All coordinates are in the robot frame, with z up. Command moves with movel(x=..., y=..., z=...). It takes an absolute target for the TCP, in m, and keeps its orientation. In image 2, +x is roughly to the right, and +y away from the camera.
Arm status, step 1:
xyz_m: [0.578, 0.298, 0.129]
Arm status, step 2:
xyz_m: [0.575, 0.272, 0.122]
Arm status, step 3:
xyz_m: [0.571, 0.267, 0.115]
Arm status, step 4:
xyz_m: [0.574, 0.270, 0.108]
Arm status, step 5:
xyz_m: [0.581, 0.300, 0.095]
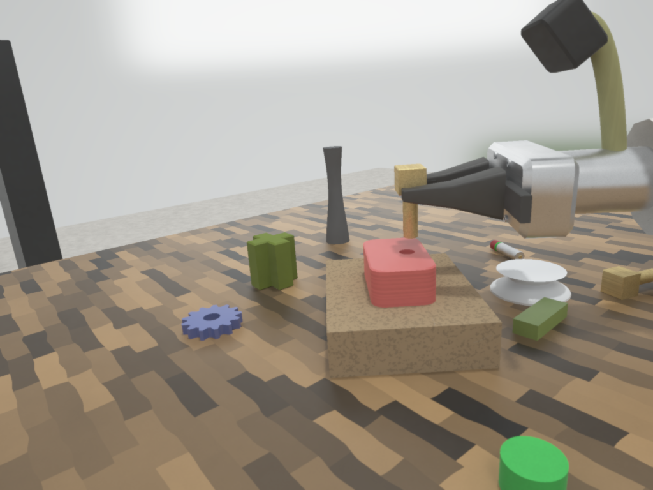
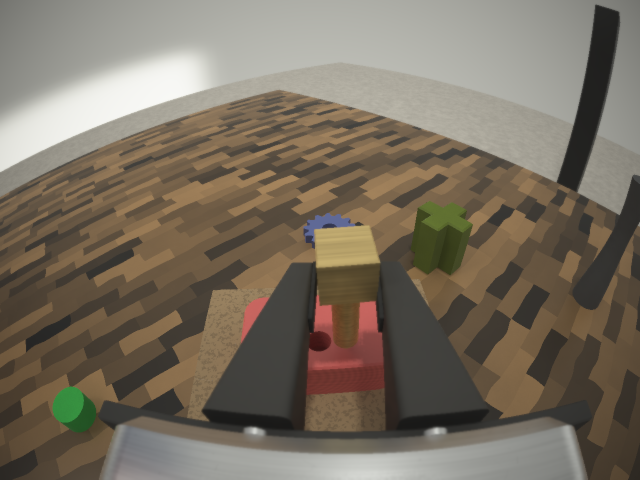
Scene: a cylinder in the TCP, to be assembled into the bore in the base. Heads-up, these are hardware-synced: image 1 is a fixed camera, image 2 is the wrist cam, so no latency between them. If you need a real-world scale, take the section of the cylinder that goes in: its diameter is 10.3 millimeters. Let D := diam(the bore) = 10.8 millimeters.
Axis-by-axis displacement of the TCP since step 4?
[0.007, 0.030, -0.013]
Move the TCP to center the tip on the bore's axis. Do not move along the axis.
movel(x=0.570, y=0.305, z=0.095)
